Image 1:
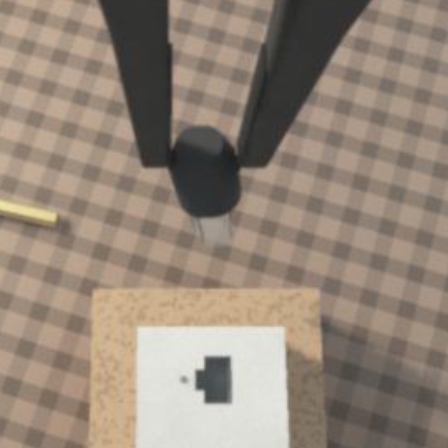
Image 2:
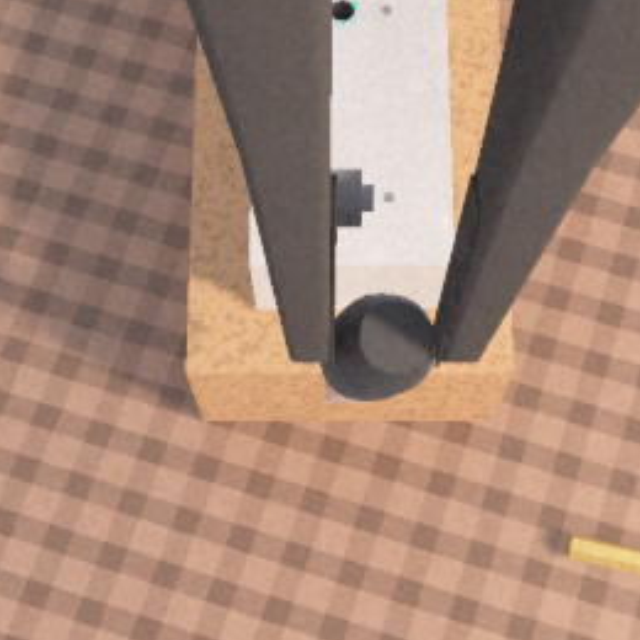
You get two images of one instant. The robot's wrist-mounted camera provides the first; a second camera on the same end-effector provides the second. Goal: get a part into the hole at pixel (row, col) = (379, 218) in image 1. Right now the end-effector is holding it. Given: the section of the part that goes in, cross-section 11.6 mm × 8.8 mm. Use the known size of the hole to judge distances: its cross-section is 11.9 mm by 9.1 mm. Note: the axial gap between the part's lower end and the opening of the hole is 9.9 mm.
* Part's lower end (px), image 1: (217, 225)
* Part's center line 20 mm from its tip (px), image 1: (207, 180)
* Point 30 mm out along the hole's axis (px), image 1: (228, 370)
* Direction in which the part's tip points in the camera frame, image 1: [0.18, 0.45, 0.88]
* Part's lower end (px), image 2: (346, 367)
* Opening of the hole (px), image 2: (342, 198)
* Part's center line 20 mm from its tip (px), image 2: (373, 350)
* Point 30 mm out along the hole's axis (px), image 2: (345, 97)
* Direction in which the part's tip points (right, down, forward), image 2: [-0.18, -0.01, 0.98]
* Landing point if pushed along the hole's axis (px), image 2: (345, 388)
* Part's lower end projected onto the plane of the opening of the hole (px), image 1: (214, 236)
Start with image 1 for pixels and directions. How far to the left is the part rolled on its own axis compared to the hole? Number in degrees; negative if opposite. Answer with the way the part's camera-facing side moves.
0
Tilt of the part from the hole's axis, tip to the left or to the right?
Right
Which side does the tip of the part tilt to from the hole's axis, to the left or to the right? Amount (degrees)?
Right, 10°
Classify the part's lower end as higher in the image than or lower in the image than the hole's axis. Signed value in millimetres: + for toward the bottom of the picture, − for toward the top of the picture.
-36.7
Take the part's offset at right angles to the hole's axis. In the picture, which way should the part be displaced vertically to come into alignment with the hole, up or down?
Down
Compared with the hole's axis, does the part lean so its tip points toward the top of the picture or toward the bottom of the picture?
Down
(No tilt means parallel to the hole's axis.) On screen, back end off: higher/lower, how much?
Higher, 14°
